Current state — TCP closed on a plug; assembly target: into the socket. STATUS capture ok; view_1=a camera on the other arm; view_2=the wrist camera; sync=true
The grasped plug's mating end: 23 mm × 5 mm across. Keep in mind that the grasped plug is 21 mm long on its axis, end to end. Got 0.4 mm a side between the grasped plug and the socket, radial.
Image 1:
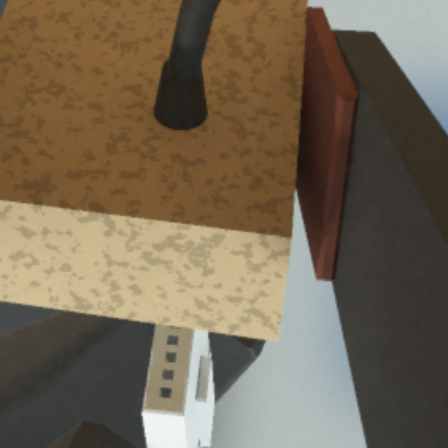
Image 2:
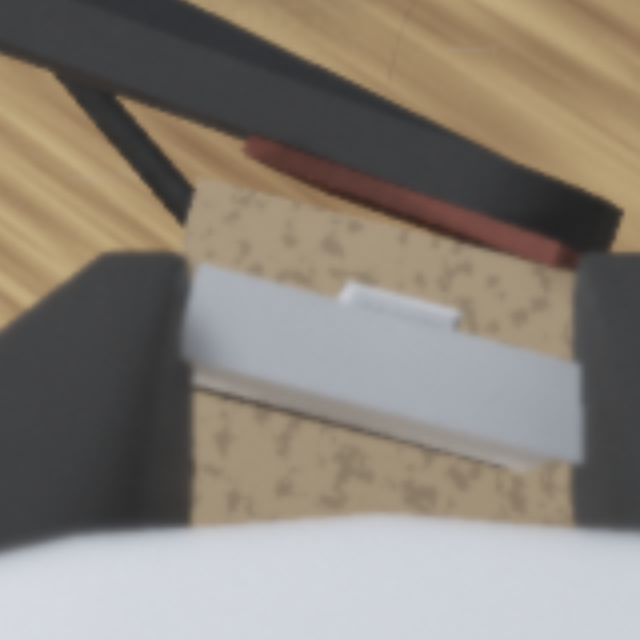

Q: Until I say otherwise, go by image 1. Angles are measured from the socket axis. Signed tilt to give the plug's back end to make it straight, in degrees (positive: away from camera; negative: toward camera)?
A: -2°

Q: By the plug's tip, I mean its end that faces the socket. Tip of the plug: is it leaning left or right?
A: Left.

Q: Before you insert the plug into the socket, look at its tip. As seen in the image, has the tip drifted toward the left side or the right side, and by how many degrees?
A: The left side, 5 degrees

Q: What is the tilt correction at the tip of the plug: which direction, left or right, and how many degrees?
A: Right, 5°
